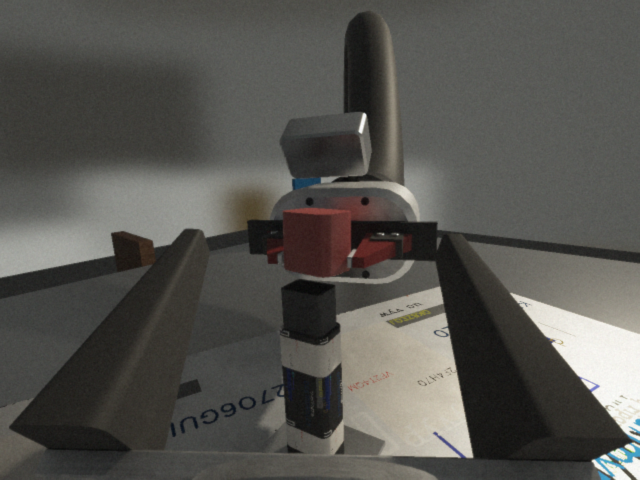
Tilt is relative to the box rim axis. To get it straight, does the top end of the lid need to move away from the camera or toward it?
Toward
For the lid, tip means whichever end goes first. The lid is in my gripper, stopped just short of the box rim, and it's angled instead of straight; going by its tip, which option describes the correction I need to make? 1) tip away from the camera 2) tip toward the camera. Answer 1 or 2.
1
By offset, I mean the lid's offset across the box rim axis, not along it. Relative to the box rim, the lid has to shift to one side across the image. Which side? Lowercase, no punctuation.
left
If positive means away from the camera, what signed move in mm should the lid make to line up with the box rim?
+3.8 mm
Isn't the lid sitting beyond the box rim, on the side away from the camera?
No
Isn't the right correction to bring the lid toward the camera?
No
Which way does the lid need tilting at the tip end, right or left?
Right
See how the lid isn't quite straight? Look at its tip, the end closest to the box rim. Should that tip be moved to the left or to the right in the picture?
Right
